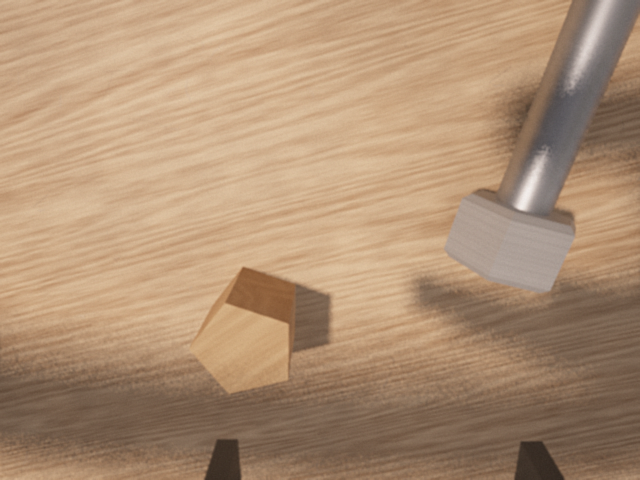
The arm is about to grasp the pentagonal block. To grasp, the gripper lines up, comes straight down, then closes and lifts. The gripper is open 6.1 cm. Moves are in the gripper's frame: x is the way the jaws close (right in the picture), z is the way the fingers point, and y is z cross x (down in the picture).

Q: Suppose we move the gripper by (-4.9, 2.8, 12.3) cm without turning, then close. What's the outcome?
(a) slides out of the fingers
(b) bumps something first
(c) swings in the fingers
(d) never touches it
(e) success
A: e

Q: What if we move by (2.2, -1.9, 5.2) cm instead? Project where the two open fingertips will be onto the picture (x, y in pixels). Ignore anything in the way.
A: (337, 294) and (529, 294)
